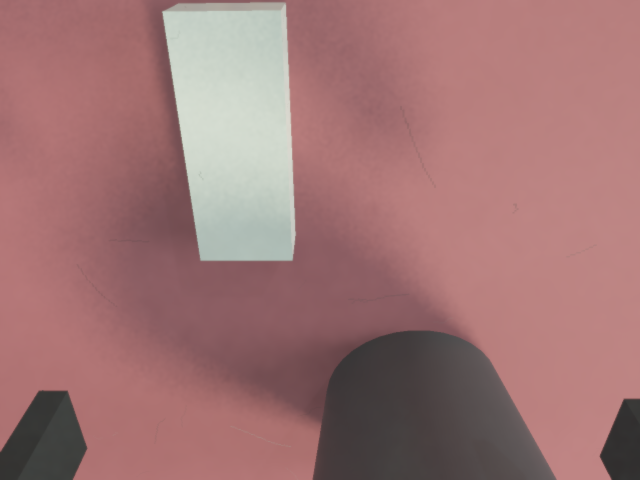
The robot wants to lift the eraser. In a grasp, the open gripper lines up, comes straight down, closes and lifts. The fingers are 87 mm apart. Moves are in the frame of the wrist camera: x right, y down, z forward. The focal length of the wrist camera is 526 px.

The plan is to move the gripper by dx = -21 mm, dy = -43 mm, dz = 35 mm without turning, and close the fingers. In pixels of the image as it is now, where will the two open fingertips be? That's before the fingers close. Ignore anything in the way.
(56, 182) and (433, 186)

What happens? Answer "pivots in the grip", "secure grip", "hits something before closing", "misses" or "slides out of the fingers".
secure grip

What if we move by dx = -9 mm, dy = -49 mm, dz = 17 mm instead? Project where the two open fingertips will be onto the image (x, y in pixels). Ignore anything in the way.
(72, 139) and (514, 143)

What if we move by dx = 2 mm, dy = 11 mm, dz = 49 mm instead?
(174, 395) and (514, 400)
